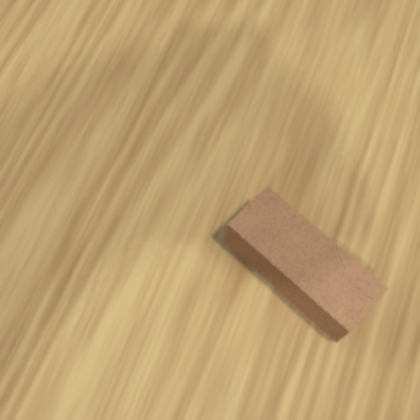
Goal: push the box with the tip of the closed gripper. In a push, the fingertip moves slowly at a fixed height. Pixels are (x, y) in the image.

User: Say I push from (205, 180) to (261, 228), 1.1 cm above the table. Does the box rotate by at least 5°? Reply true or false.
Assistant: false
